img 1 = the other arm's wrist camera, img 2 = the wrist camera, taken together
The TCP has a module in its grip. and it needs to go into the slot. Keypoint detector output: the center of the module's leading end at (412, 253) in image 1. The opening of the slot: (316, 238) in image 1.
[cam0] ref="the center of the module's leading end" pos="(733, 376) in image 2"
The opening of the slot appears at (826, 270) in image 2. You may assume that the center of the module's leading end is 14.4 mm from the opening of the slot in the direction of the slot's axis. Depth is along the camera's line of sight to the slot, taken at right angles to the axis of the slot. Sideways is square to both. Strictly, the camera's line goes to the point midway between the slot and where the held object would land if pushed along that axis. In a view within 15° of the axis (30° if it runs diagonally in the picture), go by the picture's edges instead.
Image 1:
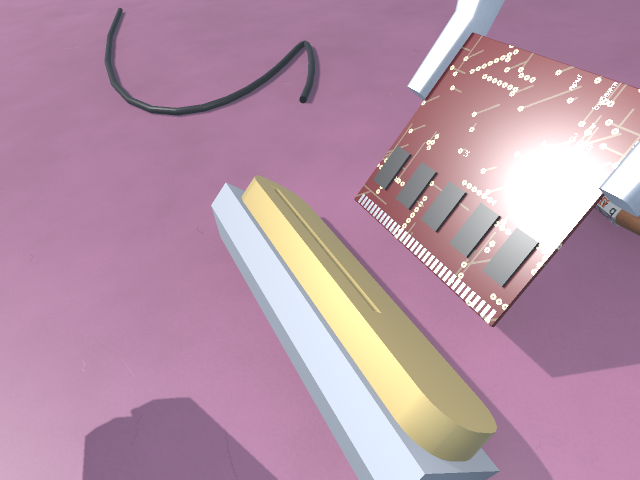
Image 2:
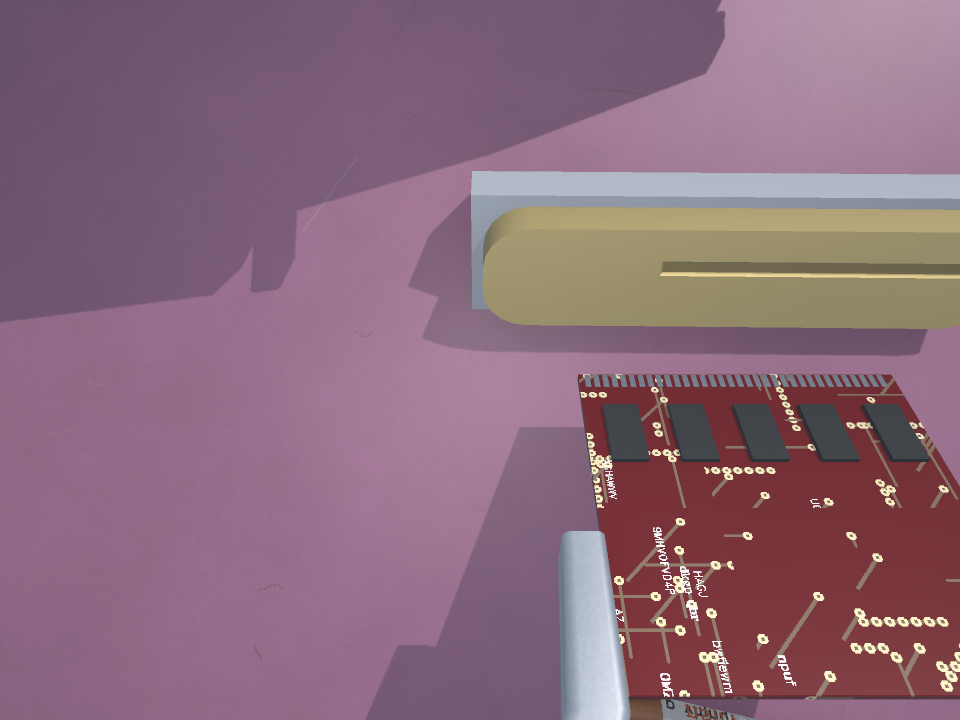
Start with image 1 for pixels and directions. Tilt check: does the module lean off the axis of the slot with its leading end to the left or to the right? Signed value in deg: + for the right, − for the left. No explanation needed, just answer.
0.4

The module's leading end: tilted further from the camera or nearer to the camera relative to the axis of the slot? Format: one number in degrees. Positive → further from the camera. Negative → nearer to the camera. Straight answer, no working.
-0.7

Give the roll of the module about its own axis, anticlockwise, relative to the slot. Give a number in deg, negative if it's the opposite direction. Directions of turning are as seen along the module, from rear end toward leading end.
0.0

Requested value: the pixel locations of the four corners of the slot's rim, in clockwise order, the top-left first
(272, 186), (277, 188), (377, 310), (371, 308)

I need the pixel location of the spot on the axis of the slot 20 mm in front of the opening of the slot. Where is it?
(352, 188)

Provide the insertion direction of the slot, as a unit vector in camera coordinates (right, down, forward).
[-0.57, 0.79, 0.23]

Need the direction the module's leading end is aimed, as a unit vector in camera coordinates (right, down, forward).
[-0.56, 0.80, 0.21]

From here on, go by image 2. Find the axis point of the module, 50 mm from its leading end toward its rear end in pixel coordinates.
(810, 581)

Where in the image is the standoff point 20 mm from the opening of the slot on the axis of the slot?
(861, 329)

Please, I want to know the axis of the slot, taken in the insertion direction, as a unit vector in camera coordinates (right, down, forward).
[0.01, -0.70, 0.72]

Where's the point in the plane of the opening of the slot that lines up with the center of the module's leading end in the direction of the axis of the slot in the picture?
(718, 334)

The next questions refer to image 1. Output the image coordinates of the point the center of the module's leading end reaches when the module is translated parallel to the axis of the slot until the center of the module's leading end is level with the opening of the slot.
(385, 288)

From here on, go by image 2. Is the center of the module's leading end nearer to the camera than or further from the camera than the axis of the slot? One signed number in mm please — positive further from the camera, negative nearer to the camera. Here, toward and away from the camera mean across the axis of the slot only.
6

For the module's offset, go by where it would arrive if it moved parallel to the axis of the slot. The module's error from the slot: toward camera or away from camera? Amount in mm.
Away from camera, 6 mm.
